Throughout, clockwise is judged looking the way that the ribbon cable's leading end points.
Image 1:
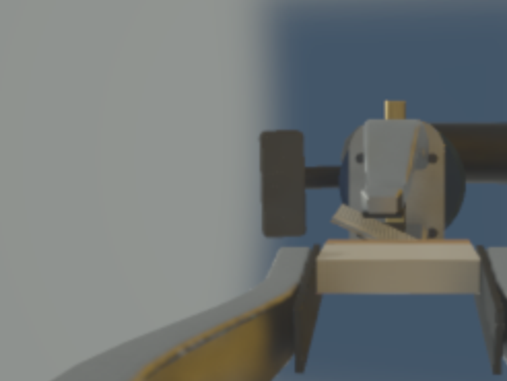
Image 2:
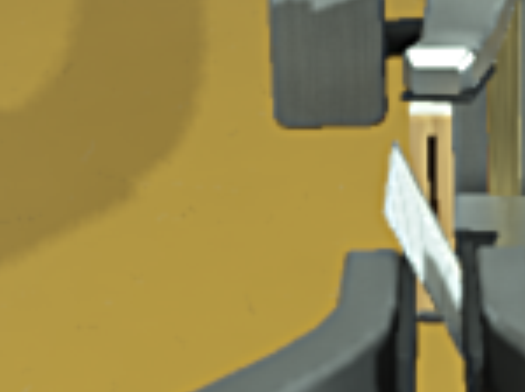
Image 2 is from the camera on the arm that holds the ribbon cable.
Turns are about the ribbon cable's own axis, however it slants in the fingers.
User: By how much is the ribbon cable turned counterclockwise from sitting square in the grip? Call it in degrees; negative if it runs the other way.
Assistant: 25

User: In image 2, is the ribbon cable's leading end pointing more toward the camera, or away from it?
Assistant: away

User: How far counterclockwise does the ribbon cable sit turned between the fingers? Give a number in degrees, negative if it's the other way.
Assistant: 25
